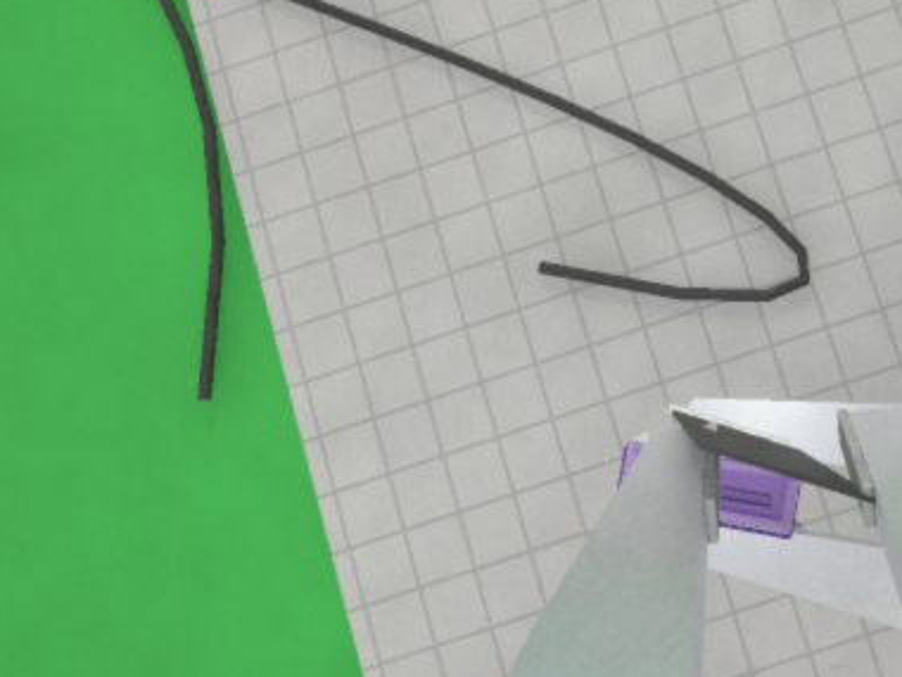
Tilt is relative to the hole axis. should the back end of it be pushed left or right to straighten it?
left

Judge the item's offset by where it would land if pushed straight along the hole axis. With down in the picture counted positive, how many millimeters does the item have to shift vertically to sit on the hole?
11.5 mm

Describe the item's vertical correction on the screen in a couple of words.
Move it down

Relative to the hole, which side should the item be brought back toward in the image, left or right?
Left

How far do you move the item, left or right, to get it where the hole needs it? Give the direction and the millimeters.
3.5 mm left

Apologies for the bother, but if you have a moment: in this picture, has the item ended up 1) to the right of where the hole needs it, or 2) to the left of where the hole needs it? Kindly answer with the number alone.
1

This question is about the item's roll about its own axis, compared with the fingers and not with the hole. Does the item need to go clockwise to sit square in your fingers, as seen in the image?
No

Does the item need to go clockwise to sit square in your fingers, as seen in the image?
No

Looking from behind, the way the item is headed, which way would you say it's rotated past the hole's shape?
Clockwise.
